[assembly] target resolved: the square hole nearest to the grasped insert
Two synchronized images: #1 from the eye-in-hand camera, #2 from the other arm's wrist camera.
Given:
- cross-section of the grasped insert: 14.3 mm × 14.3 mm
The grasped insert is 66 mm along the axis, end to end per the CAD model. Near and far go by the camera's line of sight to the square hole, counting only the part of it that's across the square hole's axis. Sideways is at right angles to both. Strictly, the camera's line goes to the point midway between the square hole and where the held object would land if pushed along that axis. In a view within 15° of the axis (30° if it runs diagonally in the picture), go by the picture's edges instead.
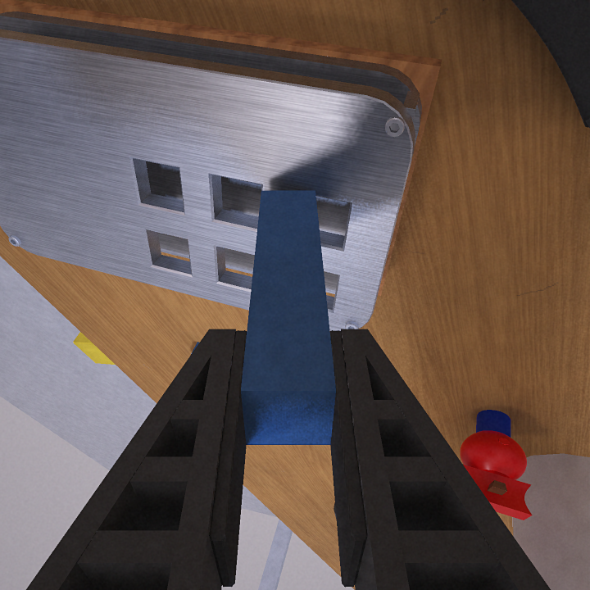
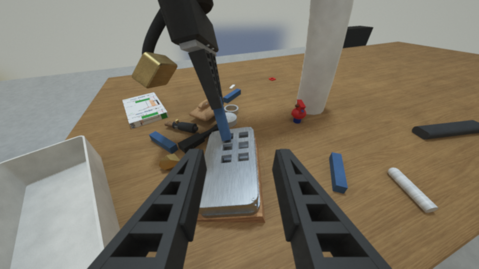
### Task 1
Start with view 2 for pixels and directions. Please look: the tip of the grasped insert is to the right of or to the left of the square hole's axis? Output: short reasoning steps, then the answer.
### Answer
Tip at [226, 138], square hole at [228, 136]
Gap along the axis ≈ 2.6 mm
Pushed straight in, it lands at [227, 139]
Its miss has a component of 2.4 px left
Scale that way ≈ 0.61 px/mm
Offset = 2.4 / 0.61 = 3.9 mm
So: Left

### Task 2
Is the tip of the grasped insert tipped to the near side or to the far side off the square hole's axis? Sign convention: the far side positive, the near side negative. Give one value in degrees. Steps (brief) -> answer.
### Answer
If it were straight, the grasped insert would be seen about 52° from end-on
It's seen about 69° from end-on
Its back end leans 69 - 52 = 17° to the far side, so its tip points to the near side
So: -17

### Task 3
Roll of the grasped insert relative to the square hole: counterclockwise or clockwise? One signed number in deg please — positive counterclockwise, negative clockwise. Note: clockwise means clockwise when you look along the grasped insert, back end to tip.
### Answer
4

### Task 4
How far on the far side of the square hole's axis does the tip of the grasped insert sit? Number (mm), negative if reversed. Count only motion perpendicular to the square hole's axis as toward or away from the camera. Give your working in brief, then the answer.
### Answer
View 2: tip at [226, 138], square hole at [228, 136]
View 1: tip at [288, 214], square hole at [319, 222]
Let g be the gap along the axis, d the offset away from view 2's camera, and s the offset to the right in view 2
s ≈ -4.0 mm
In view 2 it looks -2.7 mm out along the axis: 0.79 g + 0.61 d + 0.01 s = -2.7
In view 1 it looks -8.7 mm across the axis (right is positive): 0.86 d + 0.5 s = -8.7
Solving: g = 2.6 mm, d = -7.8 mm
So: -7.8
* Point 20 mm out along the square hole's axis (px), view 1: [299, 264]
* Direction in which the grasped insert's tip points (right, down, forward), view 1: [0.00, -0.62, 0.78]
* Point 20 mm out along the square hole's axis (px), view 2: [226, 126]
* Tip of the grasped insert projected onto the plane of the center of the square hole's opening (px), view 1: [291, 209]

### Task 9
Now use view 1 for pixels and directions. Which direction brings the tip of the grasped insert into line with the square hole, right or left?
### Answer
Right

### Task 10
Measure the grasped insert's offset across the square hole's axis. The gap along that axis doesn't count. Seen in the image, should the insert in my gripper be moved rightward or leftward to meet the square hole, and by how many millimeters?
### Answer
Rightward, 8.6 mm
